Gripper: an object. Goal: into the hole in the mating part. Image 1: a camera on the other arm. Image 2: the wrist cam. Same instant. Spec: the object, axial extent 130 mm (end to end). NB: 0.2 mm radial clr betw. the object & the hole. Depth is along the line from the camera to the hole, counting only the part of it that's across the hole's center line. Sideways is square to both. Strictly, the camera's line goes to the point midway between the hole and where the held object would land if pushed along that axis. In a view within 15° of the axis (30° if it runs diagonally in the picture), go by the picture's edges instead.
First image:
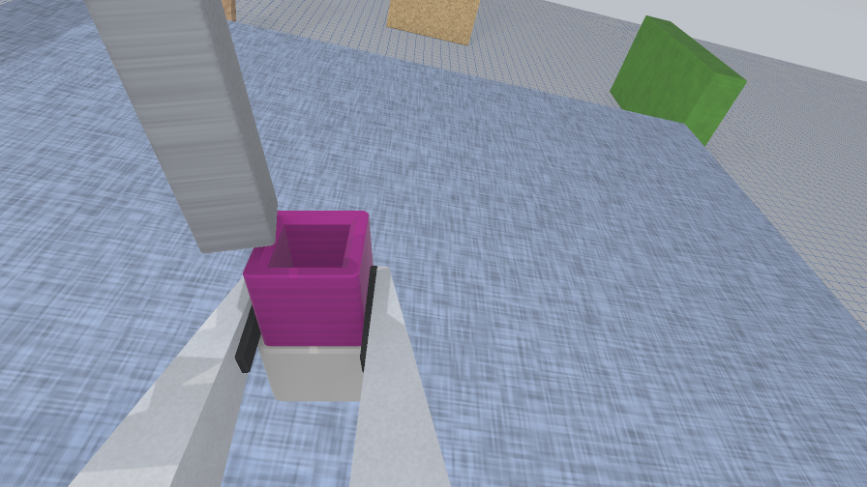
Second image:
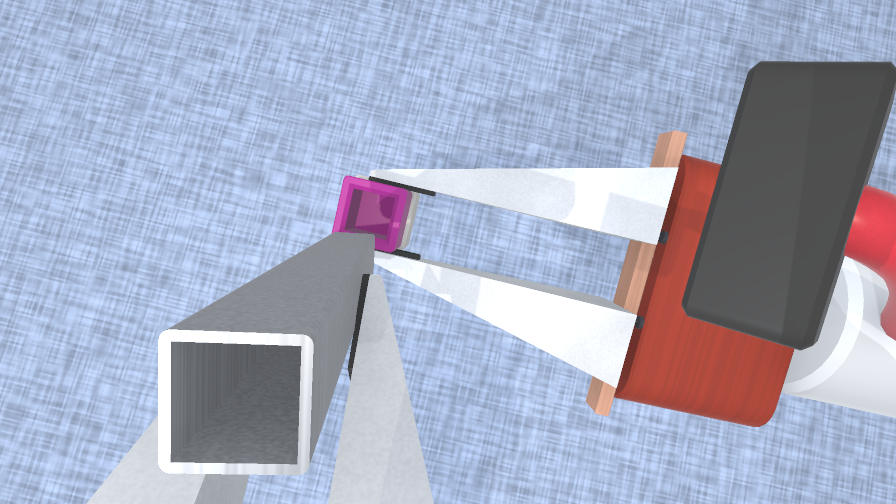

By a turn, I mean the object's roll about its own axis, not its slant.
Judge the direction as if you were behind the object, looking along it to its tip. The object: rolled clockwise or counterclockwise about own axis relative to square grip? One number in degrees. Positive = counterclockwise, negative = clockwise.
-2.9
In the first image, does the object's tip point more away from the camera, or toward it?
Away
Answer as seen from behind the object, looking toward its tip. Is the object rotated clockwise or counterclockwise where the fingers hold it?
Clockwise
